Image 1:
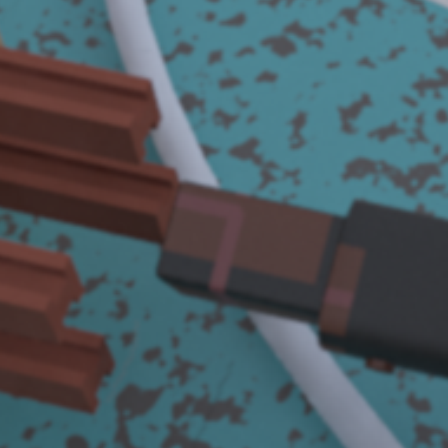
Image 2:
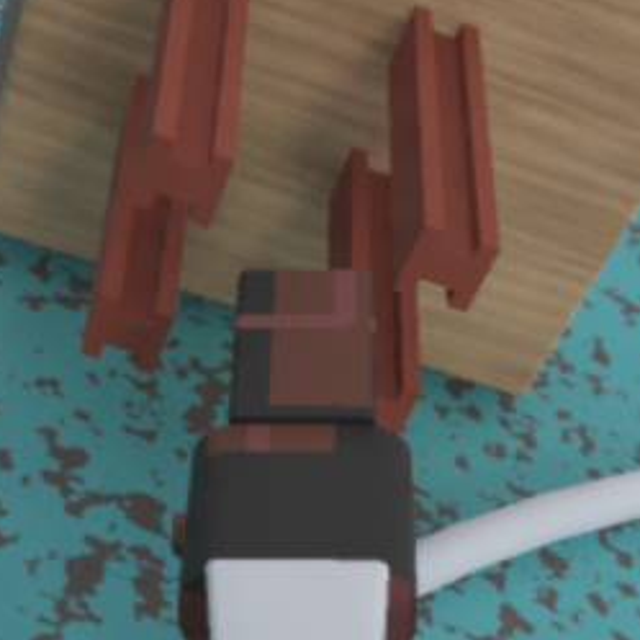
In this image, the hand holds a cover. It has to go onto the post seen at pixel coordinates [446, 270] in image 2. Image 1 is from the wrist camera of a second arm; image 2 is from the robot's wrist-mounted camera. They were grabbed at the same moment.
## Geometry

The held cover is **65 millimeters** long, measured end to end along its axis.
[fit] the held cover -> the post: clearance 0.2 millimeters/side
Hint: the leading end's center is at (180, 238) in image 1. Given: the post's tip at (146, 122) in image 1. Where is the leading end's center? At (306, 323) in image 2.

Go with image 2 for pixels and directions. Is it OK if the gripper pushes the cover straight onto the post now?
Not yet. Roll the cover 21 degrees clockwise, as seen from its back end. Move the cover 12.0 mm to the right. Then push it straight on.

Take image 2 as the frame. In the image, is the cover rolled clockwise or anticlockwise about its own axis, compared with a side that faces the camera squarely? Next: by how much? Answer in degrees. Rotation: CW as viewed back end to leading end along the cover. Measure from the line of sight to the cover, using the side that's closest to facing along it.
2 degrees anticlockwise
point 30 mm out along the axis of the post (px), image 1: (400, 179)
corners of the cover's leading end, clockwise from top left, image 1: (180, 177), (206, 203), (181, 295), (152, 276)
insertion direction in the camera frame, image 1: [-0.97, -0.23, 0.11]
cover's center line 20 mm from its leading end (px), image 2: (301, 484)
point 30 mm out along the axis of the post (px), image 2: (460, 508)
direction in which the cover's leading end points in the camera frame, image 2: [0.04, -0.76, 0.65]
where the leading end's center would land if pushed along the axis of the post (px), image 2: (308, 270)
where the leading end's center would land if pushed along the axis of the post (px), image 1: (118, 224)
